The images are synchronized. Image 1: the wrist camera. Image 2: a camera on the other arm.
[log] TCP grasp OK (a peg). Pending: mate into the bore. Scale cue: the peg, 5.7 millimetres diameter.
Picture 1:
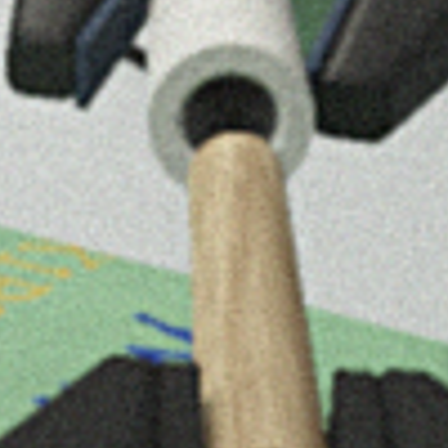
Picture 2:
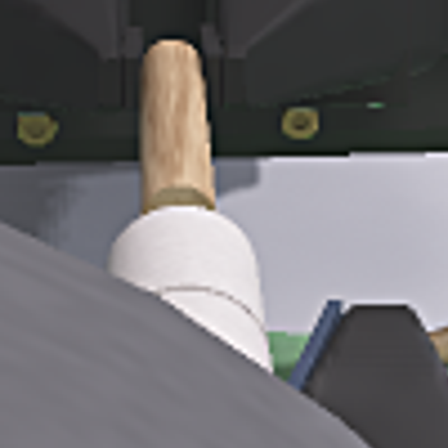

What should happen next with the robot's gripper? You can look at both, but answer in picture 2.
It's lined up and straight, so slide it straight in.
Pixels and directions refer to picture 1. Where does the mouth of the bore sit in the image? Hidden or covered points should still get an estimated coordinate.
(230, 123)
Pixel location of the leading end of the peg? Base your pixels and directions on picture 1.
(236, 180)
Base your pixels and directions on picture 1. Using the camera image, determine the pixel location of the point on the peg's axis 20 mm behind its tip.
(248, 302)
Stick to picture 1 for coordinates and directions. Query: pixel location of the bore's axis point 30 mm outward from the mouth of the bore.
(246, 290)
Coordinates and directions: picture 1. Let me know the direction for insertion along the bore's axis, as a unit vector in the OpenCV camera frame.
[0.03, -0.29, 0.96]
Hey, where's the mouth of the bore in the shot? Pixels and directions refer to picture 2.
(181, 276)
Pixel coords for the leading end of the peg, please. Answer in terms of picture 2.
(179, 220)
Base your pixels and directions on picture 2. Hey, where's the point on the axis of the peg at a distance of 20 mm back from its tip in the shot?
(175, 141)
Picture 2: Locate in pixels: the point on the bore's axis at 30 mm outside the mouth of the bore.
(175, 147)
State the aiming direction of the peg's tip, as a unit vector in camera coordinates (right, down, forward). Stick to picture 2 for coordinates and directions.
[0.22, 0.28, -0.94]
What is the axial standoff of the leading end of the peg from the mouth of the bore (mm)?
11.6
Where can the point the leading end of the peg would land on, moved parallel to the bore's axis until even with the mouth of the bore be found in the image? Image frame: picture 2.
(181, 276)
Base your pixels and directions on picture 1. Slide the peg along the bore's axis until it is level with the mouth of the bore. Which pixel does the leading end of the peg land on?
(230, 123)
